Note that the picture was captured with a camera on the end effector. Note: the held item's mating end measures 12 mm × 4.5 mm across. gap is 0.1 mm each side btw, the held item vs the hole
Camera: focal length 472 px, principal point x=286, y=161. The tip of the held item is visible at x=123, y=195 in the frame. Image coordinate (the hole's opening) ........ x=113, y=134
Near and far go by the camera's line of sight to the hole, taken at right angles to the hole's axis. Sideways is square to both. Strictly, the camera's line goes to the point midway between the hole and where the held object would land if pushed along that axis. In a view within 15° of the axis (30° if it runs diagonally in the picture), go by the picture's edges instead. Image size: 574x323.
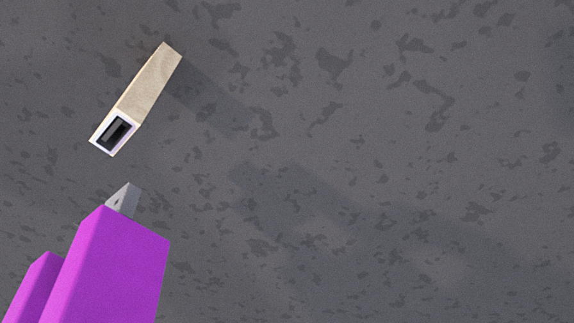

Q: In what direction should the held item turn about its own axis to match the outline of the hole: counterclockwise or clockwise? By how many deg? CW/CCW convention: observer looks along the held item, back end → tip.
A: counterclockwise, 4 deg

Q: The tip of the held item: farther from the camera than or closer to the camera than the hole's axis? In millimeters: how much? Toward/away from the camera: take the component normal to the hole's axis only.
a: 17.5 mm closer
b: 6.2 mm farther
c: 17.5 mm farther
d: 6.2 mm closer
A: c

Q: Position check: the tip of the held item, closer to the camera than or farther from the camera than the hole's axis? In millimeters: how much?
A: farther, 17.5 mm

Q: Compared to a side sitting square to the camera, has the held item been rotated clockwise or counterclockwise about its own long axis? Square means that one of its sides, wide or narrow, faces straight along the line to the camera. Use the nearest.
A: clockwise

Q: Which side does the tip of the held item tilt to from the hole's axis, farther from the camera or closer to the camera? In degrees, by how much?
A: closer, 1 deg

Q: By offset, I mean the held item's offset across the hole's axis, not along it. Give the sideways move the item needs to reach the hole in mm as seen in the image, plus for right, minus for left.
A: -10.5 mm

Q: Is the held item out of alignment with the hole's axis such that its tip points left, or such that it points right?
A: left
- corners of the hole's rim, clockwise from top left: x=117, y=114, x=133, y=125, x=110, y=152, x=94, y=141
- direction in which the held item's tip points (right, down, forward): [0.01, -0.68, 0.74]
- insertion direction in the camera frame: [0.10, -0.62, 0.78]
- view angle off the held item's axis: 50 deg
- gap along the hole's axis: 1.5 mm
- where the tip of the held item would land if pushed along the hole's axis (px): x=125, y=191
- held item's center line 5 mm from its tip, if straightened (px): x=117, y=207
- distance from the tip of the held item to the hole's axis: 20.5 mm
